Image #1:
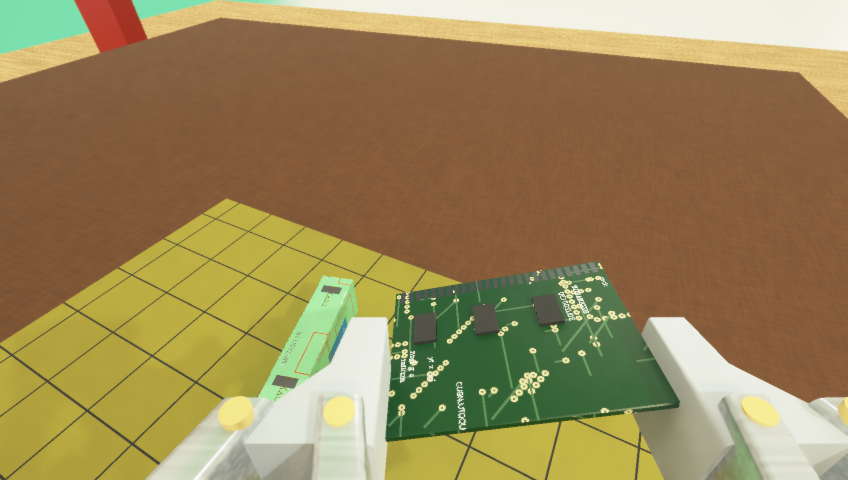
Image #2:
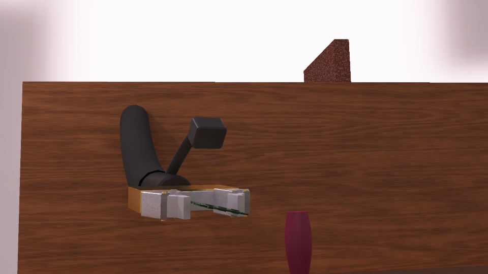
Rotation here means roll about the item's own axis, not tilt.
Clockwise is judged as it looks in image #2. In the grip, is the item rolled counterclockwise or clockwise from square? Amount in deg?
12.2° clockwise
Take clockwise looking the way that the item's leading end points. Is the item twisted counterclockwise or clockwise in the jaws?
Counterclockwise
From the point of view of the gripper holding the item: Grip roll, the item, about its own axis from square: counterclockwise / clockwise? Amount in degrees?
12.2° counterclockwise
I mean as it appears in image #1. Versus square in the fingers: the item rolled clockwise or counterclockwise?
Counterclockwise
